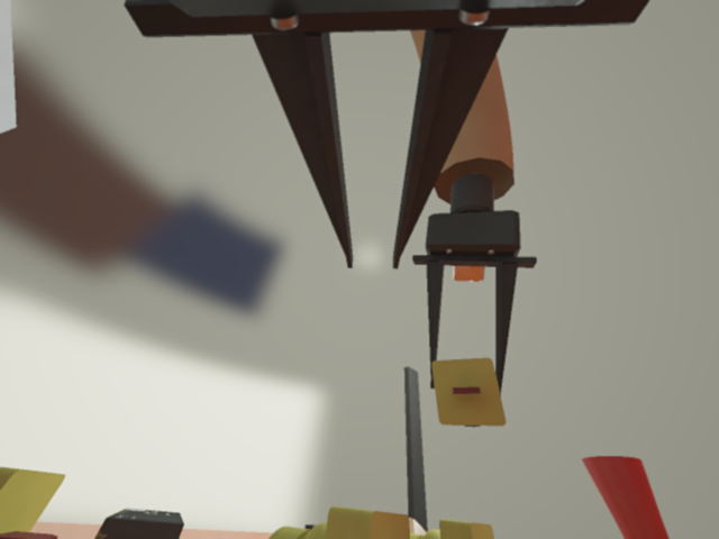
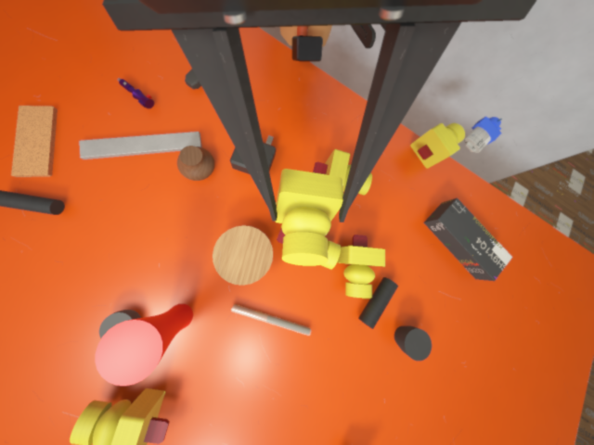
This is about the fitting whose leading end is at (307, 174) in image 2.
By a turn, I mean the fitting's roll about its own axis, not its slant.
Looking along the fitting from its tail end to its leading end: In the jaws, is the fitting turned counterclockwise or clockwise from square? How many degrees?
clockwise, 12.4 deg
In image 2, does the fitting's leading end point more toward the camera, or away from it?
away
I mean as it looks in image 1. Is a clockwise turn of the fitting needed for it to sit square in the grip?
yes
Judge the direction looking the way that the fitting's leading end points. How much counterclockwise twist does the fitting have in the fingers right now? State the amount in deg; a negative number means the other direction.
-12.4
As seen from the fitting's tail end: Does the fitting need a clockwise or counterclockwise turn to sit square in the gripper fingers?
counterclockwise
